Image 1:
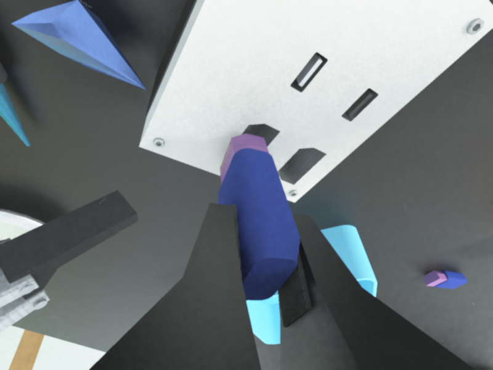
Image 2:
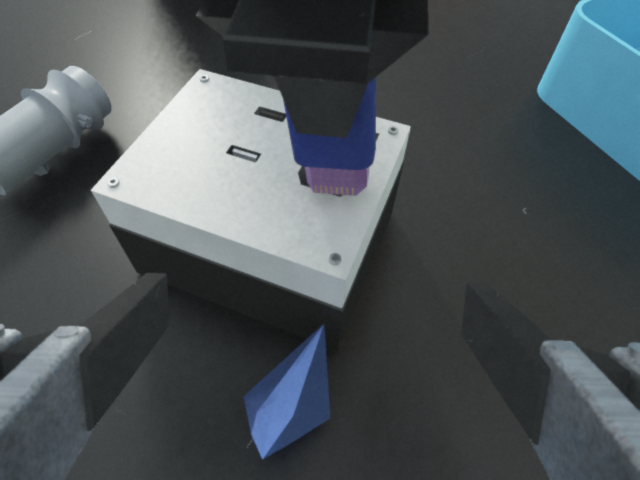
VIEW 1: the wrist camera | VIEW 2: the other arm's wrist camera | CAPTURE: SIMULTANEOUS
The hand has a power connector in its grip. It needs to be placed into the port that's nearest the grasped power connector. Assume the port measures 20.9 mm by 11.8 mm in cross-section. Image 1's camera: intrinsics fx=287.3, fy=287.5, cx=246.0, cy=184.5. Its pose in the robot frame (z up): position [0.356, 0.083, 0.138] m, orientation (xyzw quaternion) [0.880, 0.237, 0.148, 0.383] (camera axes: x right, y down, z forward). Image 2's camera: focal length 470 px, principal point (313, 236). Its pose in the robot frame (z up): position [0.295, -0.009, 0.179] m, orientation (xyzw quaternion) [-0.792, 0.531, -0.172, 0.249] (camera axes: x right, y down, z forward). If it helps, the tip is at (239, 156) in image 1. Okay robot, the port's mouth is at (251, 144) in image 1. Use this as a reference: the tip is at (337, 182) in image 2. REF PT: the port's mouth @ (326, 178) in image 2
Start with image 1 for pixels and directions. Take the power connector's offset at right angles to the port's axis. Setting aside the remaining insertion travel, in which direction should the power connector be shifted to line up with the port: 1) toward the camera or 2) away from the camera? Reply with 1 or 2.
1
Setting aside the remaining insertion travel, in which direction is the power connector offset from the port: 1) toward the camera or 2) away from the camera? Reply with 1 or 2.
2
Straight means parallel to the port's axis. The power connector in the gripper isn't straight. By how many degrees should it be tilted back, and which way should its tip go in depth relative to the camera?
5°, tip toward the camera
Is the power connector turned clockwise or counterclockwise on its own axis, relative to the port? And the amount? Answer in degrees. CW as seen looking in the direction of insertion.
11 degrees counterclockwise
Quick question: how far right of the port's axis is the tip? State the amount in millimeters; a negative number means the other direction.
-4.9
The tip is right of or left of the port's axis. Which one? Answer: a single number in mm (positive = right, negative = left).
-4.9
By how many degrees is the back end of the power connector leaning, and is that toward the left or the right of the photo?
4°, toward the right.
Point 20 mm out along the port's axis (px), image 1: (257, 184)
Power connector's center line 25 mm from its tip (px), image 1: (249, 204)
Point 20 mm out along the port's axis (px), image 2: (328, 136)
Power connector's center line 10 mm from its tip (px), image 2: (335, 160)
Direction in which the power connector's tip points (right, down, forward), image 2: [0.10, 0.61, 0.79]
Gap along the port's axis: 2.9 mm
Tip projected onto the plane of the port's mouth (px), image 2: (337, 187)
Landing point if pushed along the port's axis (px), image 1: (239, 151)
